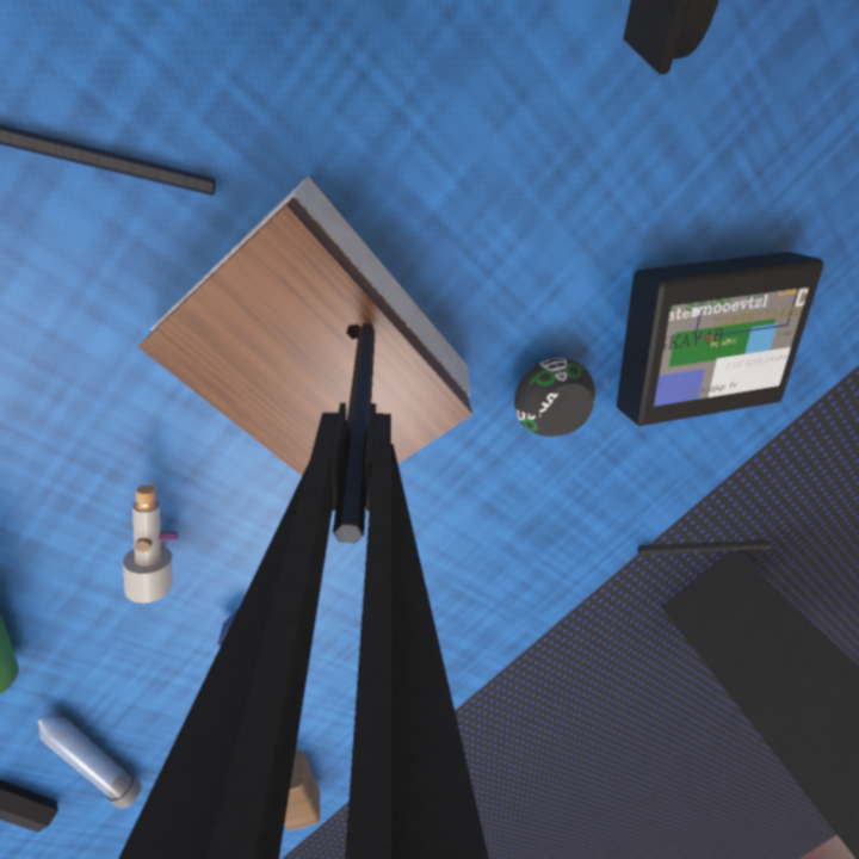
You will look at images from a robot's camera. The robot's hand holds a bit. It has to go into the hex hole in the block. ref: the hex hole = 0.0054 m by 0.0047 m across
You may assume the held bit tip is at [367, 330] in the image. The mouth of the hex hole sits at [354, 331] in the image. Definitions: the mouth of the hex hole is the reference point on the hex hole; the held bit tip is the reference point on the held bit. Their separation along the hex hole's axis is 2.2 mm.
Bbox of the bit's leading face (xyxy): [359, 322, 375, 337]
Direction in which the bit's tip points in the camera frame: [-0.07, -0.53, 0.84]
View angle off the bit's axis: 21°
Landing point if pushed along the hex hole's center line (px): [367, 327]
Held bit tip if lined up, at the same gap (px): [354, 334]

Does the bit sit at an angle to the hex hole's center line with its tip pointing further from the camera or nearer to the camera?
Further

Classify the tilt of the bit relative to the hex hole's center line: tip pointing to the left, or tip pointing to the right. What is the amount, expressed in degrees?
0°

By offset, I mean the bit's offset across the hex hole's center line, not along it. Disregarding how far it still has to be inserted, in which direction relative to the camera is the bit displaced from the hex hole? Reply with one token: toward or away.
toward

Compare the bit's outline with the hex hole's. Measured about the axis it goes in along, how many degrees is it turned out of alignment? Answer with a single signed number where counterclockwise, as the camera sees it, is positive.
-19 degrees

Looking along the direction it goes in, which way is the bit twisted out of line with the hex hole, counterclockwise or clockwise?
It's twisted 19° clockwise out of line.
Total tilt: 3°
